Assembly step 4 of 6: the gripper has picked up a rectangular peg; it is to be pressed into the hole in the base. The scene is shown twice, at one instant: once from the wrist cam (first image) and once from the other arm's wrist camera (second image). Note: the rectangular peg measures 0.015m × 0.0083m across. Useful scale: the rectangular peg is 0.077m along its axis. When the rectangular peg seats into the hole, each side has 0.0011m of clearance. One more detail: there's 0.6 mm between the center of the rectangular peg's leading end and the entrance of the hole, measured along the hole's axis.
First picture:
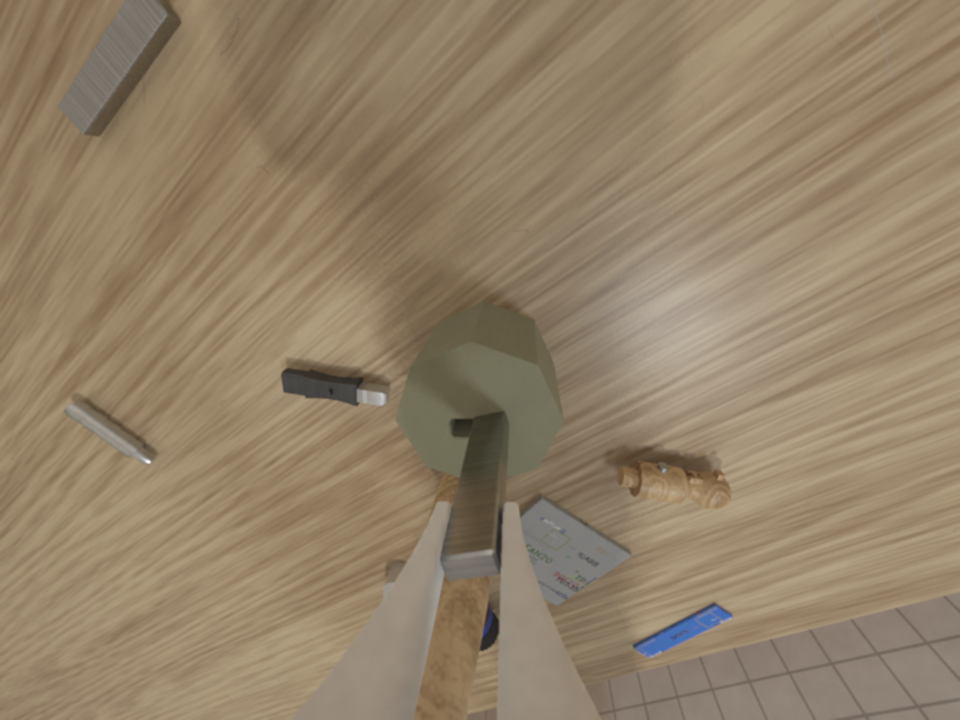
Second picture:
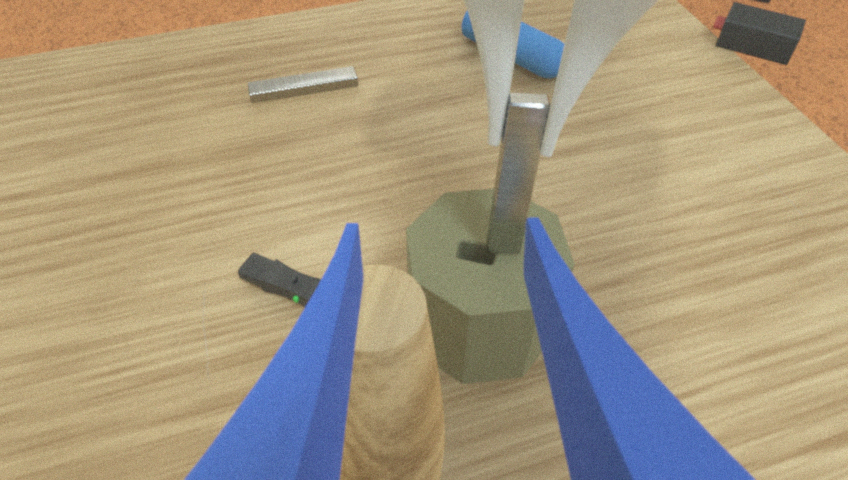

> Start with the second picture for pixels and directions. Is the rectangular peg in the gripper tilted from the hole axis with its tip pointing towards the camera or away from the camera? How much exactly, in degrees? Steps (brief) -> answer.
Tip at (503, 247)
50 mm back along its center line: (518, 157)
If it were straight, that would be at (515, 165)
The difference has a component of 8.4 px away from the camera
At about 1.74 px/mm, that's 8.4 / 1.74 = 4.8 mm
Its back end leans asin(4.8 / 50) = 6° that way, so its tip points towards the camera
=> Towards, 6°
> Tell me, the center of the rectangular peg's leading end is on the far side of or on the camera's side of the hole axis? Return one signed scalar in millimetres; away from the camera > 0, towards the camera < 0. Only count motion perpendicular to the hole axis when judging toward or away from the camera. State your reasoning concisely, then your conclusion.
The second picture: tip at (503, 247), hole at (476, 252)
The first picture: tip at (491, 420), hole at (468, 429)
Let g be the gap along the axis, d the offset away from the second picture's camera, and s the offset to the right in the second picture
s ≈ 11.4 mm
In the second picture it looks 3.0 mm out along the axis: 0.64 g + 0.77 d - 0.02 s = 3.0
In the first picture it looks -5.8 mm out along the axis: 0.6 g - 0.75 d - 0.29 s = -5.8
Solving: g = 0.5 mm, d = 3.8 mm
=> 3.8
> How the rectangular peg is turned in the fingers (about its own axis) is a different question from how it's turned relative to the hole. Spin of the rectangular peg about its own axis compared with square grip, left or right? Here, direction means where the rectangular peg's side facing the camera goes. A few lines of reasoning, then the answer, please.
Across its tip, its midline runs from (488, 247) to (518, 248)
Square in the fingers, that would run from (488, 244) to (517, 251)
So it's rolled about 13° right
=> Right
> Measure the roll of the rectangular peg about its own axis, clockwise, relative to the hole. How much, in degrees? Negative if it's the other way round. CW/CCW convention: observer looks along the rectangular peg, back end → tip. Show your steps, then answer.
Across its tip, its midline runs from (488, 247) to (518, 248)
Matched to the hole, that would run from (488, 244) to (517, 251)
So it's rolled about 13° counterclockwise
=> -13
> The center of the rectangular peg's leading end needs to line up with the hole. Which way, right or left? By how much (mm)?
Left, 11.4 mm
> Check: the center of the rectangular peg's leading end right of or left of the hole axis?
Right
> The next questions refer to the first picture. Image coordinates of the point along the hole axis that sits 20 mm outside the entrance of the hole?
(462, 458)
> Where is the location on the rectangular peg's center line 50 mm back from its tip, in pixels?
(480, 496)
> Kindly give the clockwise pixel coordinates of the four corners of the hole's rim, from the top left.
(449, 419), (486, 419), (487, 438), (451, 438)
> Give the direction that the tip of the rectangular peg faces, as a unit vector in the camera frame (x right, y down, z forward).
[0.10, -0.33, 0.94]
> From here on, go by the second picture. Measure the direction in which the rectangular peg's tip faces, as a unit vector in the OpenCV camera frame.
[-0.04, 0.71, 0.70]
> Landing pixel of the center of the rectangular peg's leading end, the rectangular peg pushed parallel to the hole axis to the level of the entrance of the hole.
(502, 248)
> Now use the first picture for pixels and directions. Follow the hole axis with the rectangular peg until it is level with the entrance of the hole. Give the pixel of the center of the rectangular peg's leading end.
(491, 420)
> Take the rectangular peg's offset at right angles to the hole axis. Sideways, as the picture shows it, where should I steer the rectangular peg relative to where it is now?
Further left
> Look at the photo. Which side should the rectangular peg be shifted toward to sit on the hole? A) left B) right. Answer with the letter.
A
